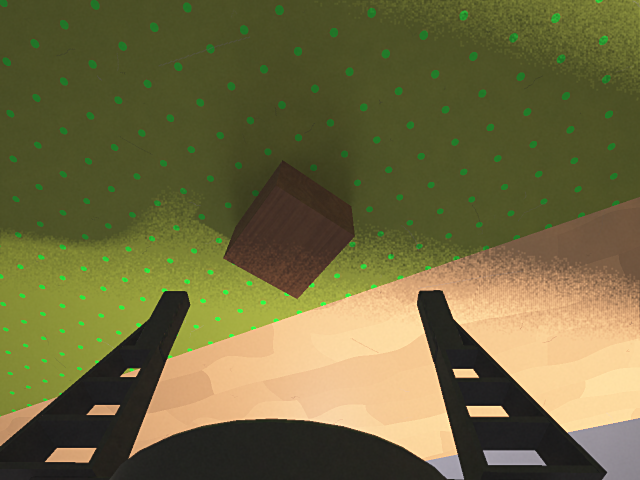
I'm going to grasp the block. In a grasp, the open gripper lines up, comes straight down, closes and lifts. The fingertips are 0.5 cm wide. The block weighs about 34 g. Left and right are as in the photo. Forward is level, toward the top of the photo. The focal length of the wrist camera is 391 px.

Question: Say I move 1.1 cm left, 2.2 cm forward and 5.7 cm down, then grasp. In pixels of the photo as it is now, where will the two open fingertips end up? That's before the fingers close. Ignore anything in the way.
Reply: (193, 184) and (377, 182)

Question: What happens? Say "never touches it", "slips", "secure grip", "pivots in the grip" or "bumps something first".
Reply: slips
